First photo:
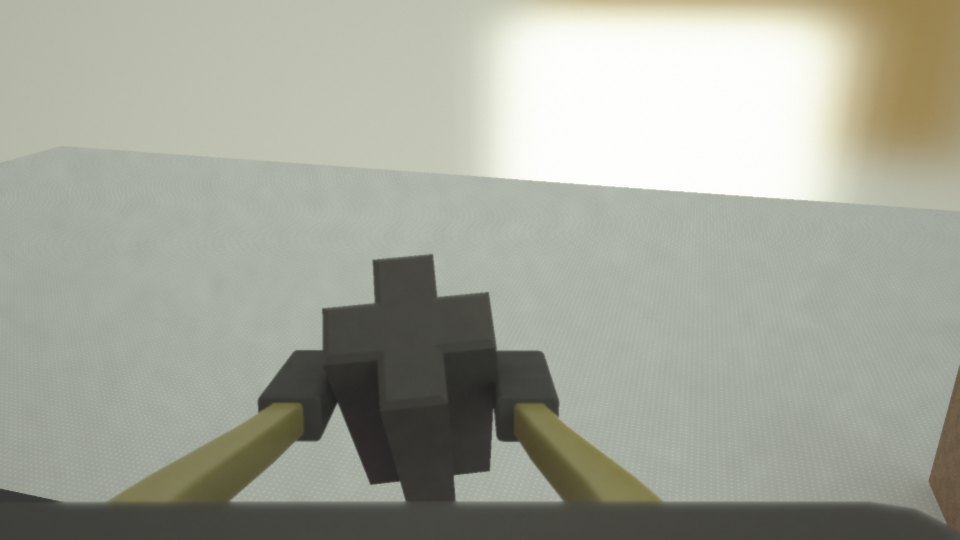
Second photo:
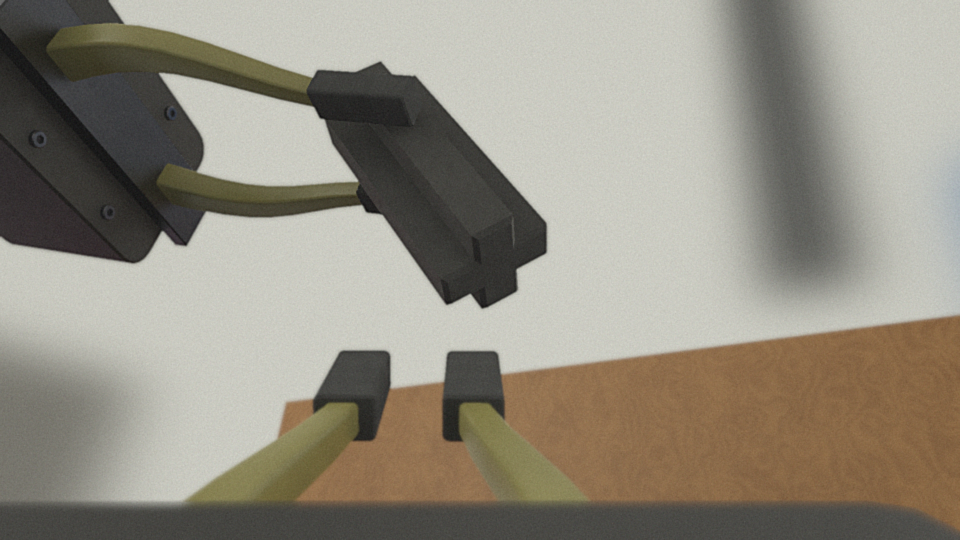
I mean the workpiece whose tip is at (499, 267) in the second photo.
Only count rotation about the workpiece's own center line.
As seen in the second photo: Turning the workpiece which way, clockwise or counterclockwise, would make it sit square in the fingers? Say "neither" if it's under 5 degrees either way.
counterclockwise
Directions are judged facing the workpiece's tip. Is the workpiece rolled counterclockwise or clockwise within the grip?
clockwise
